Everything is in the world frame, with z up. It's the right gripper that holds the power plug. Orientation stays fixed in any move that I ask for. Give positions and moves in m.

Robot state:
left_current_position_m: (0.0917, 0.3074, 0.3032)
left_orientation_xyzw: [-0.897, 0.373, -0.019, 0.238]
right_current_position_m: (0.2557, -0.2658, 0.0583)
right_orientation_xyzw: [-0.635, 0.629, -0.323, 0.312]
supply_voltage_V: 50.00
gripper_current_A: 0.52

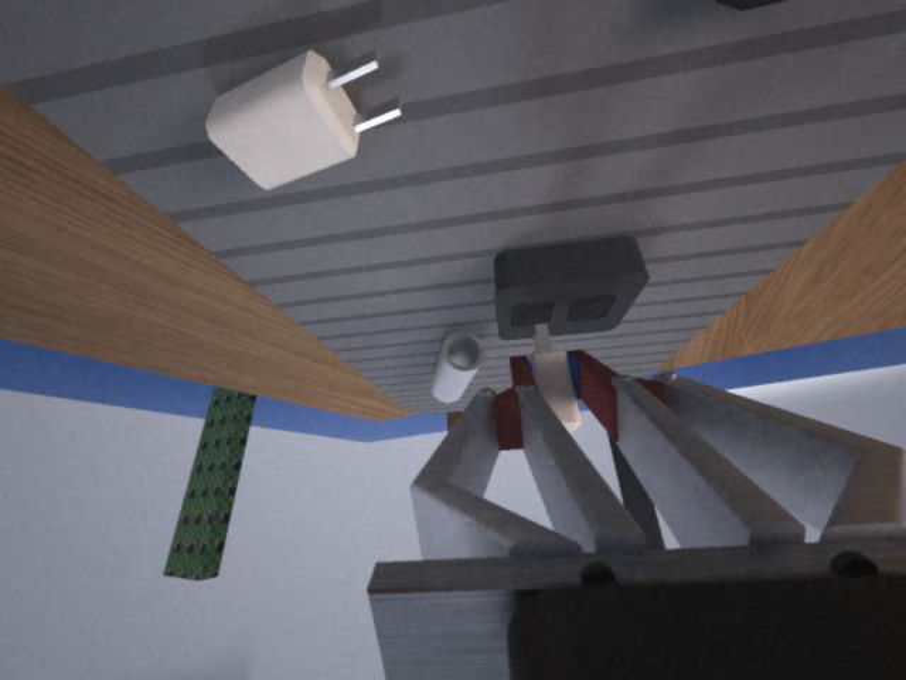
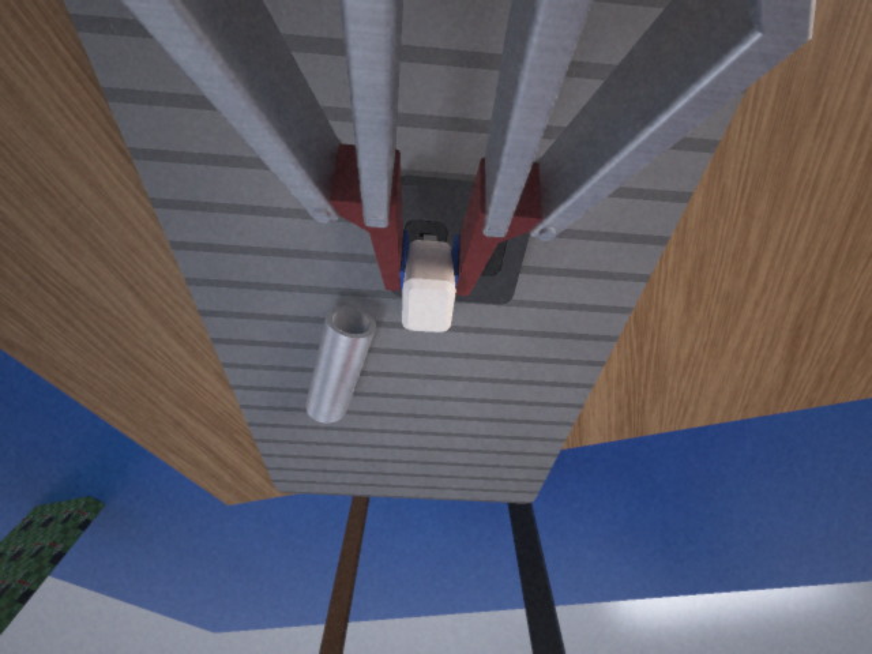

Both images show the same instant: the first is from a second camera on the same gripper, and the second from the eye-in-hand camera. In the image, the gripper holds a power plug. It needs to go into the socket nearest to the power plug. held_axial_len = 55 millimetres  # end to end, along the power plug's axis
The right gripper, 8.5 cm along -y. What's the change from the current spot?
(0.0000, -0.0850, 0.0000)
